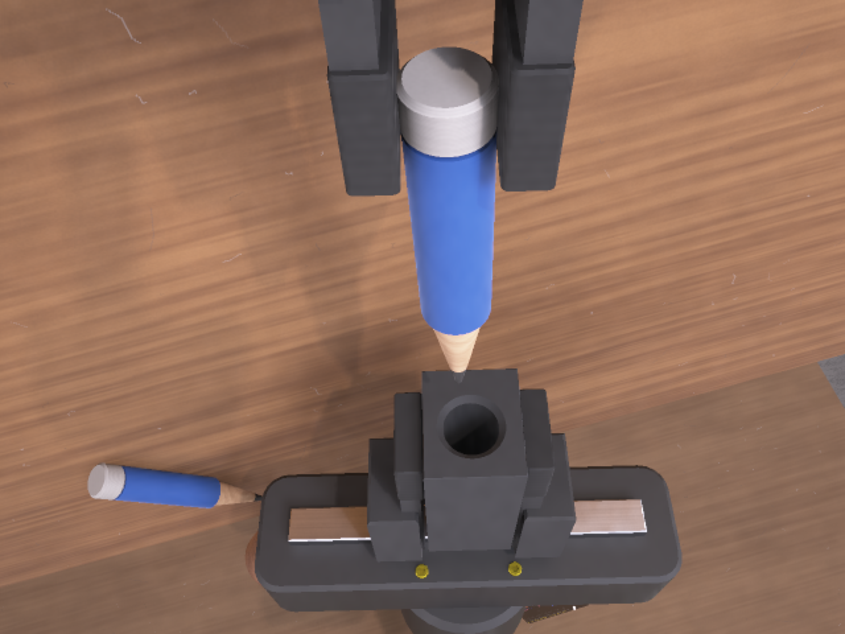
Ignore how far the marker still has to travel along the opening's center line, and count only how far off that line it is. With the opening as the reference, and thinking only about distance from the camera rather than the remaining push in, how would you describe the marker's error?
Further from the camera than the target
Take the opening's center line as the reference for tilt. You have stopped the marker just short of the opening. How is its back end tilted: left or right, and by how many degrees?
Left, 2°
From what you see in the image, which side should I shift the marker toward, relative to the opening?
The right
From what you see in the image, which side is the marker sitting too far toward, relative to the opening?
The left
